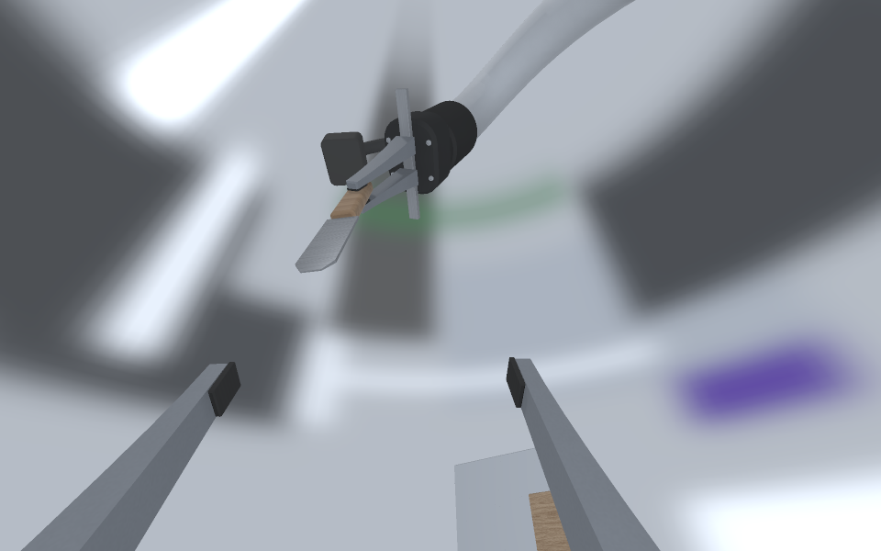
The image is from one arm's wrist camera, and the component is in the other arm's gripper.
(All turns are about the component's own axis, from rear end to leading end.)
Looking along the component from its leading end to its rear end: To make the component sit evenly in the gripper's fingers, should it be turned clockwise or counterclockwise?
Clockwise
